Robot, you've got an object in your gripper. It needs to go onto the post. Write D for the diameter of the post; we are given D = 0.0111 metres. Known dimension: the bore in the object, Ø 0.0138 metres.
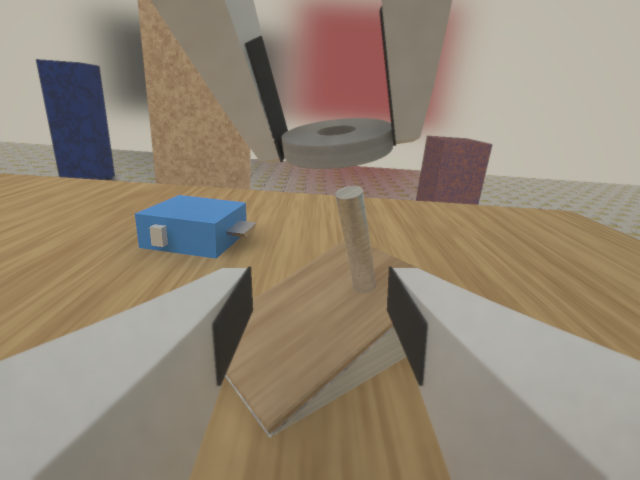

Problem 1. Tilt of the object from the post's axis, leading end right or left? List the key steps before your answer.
Leading end at [338, 151]
10 mm back along its center line: [335, 122]
If it were straight, that would be at [333, 123]
The difference has a component of 2.6 px right
At about 2.91 px/mm, that's 2.6 / 2.91 = 0.9 mm
Its tail end leans asin(0.9 / 10) = 5° that way, so its leading end points left
=> Left

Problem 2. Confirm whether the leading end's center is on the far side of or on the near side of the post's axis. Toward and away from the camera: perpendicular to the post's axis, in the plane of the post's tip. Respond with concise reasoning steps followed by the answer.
Leading end at [338, 151], post at [349, 192]
Gap along the axis ≈ 18.7 mm
Pushed straight on, it lands at [346, 197]
Its miss has a component of 4.5 px to the near side
Scale that way ≈ 1.13 px/mm
Offset = 4.5 / 1.13 = 4.0 mm
=> Near side

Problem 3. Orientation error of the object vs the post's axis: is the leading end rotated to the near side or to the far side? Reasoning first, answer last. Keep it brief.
Leading end at [338, 151]
10 mm back along its center line: [335, 122]
If it were straight, that would be at [333, 123]
The difference has a component of 0.5 px to the far side
At about 0.79 px/mm, that's 0.5 / 0.79 = 0.6 mm
Its tail end leans asin(0.6 / 10) = 3° that way, so its leading end points to the near side
=> Near side

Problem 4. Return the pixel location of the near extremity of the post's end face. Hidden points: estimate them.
[350, 198]

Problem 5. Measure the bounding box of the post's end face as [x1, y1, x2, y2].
[335, 185, 362, 198]

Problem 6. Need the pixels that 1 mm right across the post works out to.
2.5

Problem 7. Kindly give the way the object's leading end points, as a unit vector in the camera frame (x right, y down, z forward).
[0.11, 0.86, 0.49]
